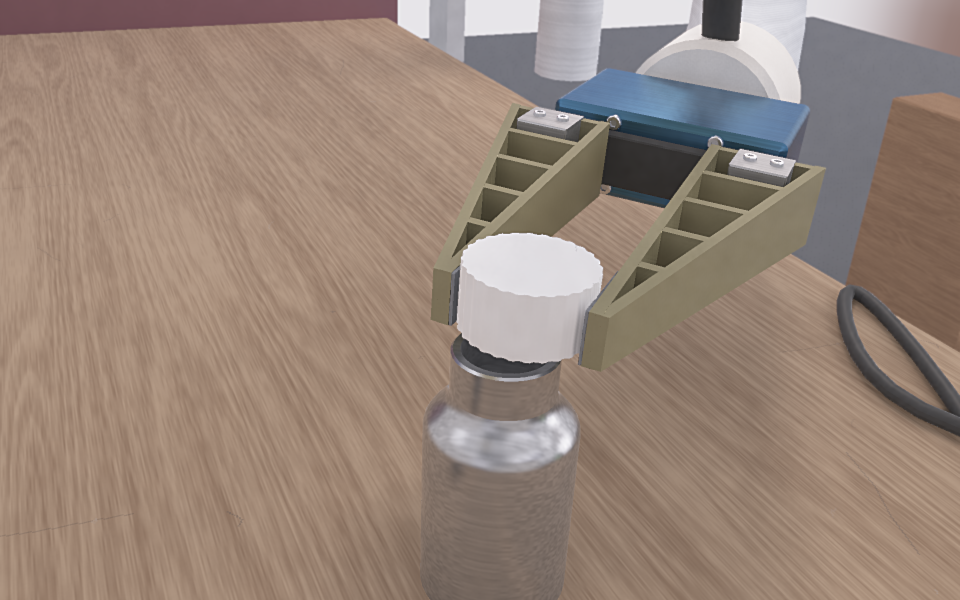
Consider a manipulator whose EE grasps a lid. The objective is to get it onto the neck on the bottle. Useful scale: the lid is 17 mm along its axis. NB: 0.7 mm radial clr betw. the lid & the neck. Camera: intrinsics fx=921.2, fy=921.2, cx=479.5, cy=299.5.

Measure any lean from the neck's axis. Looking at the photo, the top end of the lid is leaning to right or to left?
right

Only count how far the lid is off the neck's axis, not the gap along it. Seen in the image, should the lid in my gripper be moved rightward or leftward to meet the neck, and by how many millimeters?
Leftward, 4.0 mm
